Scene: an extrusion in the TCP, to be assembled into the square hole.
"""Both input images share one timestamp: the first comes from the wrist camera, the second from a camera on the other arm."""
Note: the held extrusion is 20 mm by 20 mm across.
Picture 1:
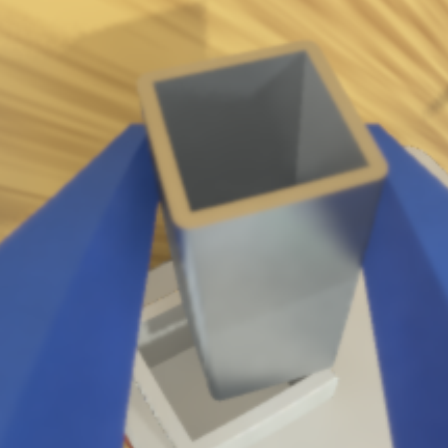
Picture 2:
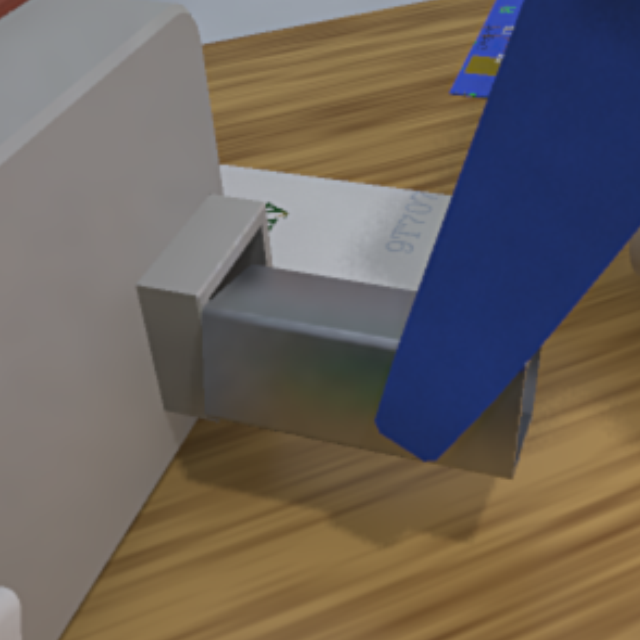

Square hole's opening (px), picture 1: x=218, y=353
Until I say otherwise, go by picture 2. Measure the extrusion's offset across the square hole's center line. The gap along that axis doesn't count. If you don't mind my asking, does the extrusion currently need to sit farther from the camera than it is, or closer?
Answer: farther
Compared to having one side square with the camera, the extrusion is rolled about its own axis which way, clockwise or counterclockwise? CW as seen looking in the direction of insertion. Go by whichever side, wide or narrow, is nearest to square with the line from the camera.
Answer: Counterclockwise
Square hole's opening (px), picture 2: x=243, y=311
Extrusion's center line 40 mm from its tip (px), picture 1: x=254, y=182
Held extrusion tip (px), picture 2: x=230, y=338
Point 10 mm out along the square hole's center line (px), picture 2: x=298, y=321
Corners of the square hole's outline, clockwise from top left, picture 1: x=126, y=329, x=241, y=272, x=314, y=372, x=192, y=442
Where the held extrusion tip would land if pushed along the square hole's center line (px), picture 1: x=255, y=331
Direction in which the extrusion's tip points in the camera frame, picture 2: [-0.96, -0.16, 0.23]
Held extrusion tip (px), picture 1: x=255, y=329
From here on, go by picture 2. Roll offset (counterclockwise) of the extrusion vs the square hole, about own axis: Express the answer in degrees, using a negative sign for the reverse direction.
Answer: -14
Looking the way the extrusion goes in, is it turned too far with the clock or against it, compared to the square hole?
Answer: With it
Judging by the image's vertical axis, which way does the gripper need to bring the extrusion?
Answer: Up
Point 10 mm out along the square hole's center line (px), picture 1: x=214, y=328
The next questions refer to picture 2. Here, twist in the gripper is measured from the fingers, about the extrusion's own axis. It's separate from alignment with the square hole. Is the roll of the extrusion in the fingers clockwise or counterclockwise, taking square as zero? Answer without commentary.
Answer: Counterclockwise
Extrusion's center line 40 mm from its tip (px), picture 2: x=467, y=382
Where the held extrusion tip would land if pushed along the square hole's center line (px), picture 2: x=226, y=338
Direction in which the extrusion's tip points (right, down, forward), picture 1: [-0.03, 0.72, 0.69]
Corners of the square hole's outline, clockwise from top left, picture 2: x=261, y=224, x=273, y=321, x=225, y=399, x=208, y=299
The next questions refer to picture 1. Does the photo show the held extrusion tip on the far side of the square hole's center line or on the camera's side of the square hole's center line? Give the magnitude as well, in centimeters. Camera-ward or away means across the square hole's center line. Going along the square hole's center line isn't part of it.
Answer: Far side, 0.34 cm
